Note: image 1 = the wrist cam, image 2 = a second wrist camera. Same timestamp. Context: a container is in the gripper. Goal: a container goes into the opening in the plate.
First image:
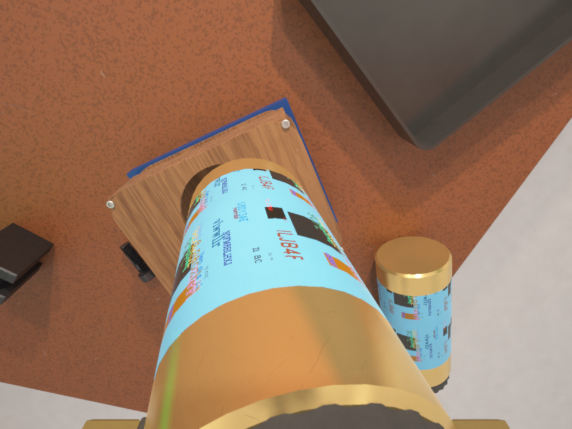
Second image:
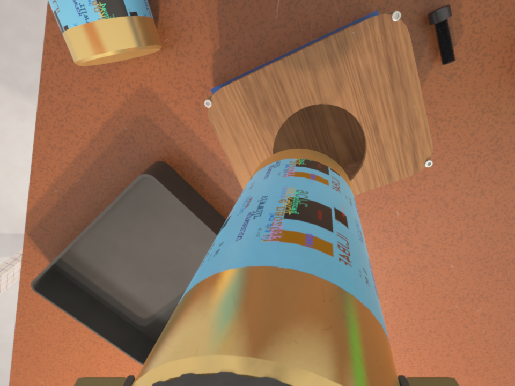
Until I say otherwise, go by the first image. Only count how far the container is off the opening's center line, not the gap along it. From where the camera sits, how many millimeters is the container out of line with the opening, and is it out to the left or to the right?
12.5 mm, to the right
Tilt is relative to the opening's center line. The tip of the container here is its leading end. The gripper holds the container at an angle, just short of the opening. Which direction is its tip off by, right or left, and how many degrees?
Left, 7 degrees
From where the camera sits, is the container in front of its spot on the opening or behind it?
in front
